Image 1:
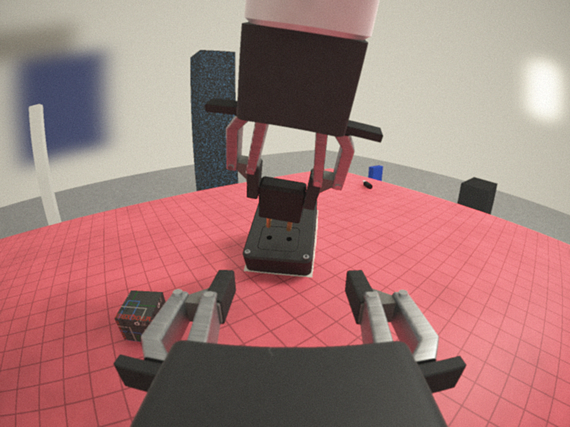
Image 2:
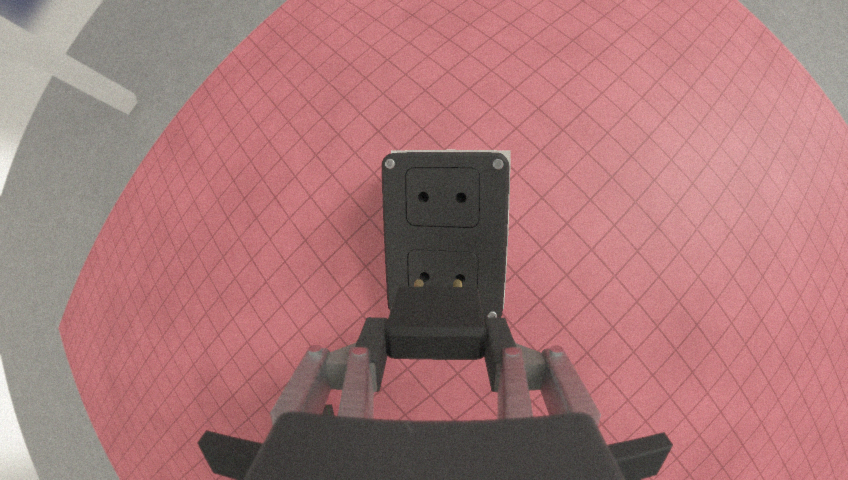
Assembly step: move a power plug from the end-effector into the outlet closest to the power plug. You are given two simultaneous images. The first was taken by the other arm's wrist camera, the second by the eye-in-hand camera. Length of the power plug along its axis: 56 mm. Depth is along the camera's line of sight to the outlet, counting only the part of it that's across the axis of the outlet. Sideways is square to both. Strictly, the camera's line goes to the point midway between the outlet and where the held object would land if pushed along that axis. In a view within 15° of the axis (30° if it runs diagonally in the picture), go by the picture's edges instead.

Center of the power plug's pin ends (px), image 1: x=278, y=228
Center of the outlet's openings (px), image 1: x=279, y=238
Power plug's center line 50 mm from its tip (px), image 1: x=282, y=188
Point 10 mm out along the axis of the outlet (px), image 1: x=278, y=231
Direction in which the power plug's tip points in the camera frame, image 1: [-0.09, 0.67, 0.74]
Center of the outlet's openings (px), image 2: x=442, y=278
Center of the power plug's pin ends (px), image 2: x=438, y=283
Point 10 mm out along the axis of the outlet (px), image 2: x=438, y=285
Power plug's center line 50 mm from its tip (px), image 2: x=435, y=338
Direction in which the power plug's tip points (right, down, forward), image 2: [0.04, -0.30, 0.95]
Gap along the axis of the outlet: 12 mm
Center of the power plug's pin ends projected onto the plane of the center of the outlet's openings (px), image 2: x=442, y=274
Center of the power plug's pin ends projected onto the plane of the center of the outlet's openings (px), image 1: x=279, y=236
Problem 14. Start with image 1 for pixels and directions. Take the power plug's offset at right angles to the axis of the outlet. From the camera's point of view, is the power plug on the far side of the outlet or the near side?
The far side
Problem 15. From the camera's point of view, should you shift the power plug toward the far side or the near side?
The near side
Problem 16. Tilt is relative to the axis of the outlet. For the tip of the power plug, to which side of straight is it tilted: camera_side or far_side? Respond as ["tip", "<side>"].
["tip", "far_side"]
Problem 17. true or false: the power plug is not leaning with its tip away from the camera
false
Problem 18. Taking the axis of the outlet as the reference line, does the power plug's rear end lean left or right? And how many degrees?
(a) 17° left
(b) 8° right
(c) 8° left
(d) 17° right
b
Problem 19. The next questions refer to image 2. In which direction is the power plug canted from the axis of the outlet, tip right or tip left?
Left
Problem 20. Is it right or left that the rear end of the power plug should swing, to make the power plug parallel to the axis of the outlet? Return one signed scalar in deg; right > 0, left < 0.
-9
